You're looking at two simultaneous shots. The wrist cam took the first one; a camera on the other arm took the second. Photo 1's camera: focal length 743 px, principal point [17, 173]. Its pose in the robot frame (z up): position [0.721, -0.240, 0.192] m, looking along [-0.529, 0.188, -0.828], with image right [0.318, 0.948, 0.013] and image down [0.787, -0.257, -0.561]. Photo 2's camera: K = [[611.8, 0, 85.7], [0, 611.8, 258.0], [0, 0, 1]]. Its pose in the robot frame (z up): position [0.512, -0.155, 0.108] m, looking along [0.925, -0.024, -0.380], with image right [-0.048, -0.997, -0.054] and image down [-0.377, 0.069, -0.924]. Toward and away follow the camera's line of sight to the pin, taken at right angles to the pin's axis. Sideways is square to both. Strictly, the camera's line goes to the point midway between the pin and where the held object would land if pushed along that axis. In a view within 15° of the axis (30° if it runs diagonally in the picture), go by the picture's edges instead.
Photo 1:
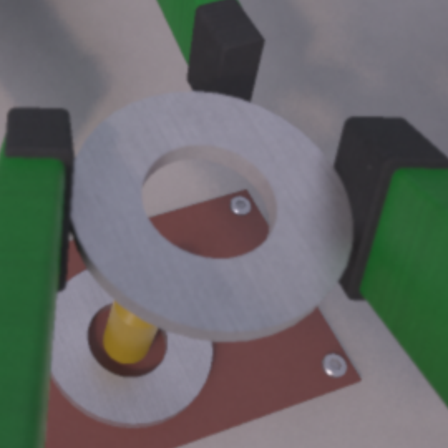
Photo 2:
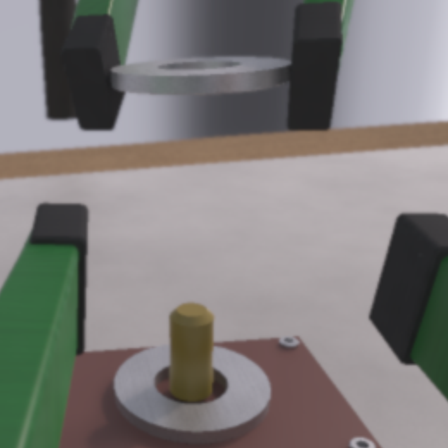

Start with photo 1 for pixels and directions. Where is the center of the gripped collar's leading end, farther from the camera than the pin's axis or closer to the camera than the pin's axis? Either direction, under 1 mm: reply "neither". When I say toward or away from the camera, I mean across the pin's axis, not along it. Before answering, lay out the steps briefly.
Photo 1: bottom at [203, 212], pin at [140, 300]
Photo 2: bottom at [198, 82], pin at [191, 309]
Let g be the gap along the axis, d the offset away from photo 1's camera, and s the offset to the right in photo 1
s ≈ 4.9 mm
In photo 1 it looks 16.9 mm out along the axis: 0.44 g + 0.9 d - 0.03 s = 16.9
In photo 2 it looks 57.5 mm out along the axis: 0.89 g - 0.39 d + 0.24 s = 57.5
Solving: g = 59.0 mm, d = -9.9 mm
Answer: Closer

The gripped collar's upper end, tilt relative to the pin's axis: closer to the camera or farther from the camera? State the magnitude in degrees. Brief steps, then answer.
Bottom at [203, 212]
10 mm back along its center line: [217, 178]
If it were straight, that would be at [217, 178]
The difference has a component of 0.0 px closer to the camera
At about 5.3 px/mm, that's 0.0 / 5.3 = 0.0 mm
Its upper end leans asin(0.0 / 10) = 0° that way
Answer: 0 degrees
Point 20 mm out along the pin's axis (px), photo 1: [154, 261]
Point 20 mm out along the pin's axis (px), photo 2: [192, 241]
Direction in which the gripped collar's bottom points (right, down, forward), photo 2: [0.05, 0.92, 0.38]
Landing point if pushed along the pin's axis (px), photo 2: [195, 291]
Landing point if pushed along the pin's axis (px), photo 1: [146, 346]

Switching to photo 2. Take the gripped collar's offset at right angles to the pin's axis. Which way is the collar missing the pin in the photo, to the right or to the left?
It's missing it to the right.
